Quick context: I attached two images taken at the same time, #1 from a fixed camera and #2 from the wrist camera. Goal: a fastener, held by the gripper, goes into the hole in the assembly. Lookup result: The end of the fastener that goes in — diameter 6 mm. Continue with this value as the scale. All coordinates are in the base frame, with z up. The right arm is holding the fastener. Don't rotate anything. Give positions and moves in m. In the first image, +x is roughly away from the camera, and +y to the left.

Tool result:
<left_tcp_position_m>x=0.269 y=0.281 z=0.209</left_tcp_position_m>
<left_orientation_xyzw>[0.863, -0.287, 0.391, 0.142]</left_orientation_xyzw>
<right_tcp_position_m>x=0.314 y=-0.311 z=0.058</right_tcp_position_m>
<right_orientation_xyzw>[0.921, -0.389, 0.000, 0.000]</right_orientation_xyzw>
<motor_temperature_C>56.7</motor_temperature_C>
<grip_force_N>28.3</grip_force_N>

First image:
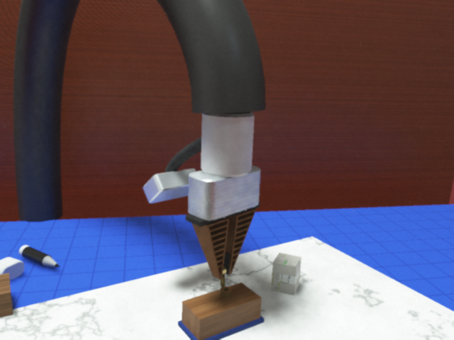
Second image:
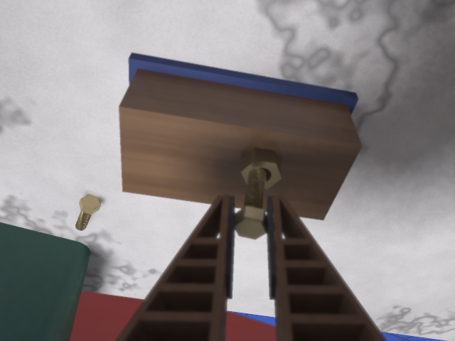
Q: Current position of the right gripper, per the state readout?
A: x=0.314 y=-0.311 z=0.058
